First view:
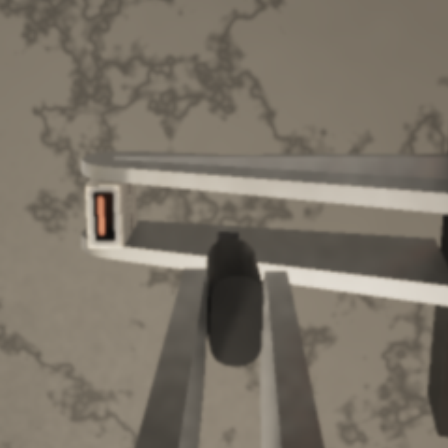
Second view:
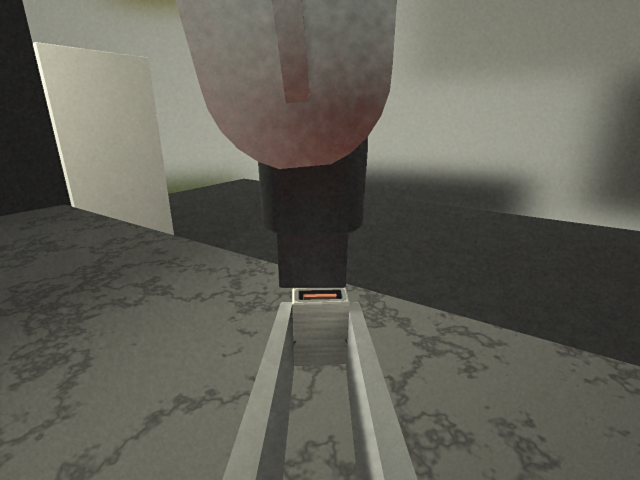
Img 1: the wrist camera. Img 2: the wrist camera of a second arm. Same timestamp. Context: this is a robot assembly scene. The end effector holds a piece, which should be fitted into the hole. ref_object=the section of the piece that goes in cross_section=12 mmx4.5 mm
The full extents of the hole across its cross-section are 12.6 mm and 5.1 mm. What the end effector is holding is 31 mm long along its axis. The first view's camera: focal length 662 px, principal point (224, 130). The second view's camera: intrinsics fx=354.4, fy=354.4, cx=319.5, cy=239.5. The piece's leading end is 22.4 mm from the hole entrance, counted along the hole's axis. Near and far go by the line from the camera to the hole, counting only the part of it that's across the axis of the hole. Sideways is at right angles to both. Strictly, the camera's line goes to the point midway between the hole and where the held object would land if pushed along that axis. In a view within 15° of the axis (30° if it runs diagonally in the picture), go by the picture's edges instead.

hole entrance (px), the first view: (104, 216)
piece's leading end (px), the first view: (227, 259)
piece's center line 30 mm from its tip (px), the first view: (236, 319)
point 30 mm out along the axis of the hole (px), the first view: (73, 257)
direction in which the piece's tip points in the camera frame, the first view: [-0.05, -0.14, 0.99]
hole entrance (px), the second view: (320, 294)
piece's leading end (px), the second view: (312, 281)
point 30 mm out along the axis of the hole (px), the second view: (321, 194)
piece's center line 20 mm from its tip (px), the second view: (312, 177)
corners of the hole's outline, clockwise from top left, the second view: (298, 290), (340, 289), (342, 299), (298, 300)
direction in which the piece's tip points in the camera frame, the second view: [-0.01, 0.88, 0.47]
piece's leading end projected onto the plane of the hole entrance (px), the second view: (312, 373)
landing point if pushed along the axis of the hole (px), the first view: (229, 228)
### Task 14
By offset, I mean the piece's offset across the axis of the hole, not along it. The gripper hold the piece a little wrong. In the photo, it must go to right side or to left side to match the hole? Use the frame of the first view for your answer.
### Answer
Left side
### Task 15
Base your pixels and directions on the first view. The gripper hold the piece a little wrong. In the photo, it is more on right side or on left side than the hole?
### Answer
Right side
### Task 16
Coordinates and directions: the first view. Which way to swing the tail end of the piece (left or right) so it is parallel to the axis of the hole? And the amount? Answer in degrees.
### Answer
left, 4°
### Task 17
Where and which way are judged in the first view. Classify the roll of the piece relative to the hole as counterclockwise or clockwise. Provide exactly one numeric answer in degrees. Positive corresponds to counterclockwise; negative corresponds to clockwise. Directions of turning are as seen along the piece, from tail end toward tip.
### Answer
-3
